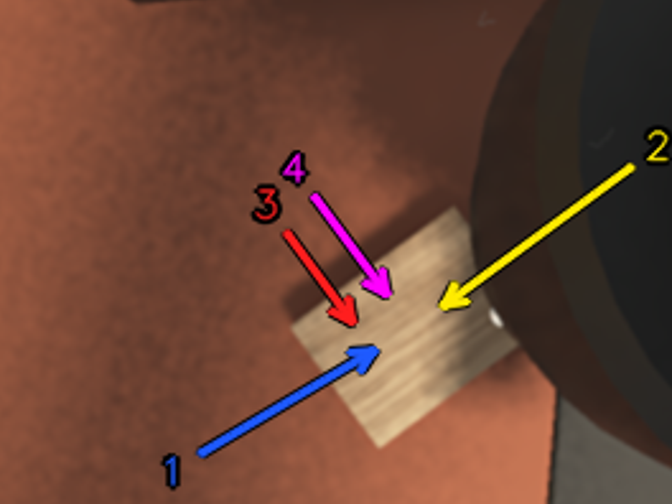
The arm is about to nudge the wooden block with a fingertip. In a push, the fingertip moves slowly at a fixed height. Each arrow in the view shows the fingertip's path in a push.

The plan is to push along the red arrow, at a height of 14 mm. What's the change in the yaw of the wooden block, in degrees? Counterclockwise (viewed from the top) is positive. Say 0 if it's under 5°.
22
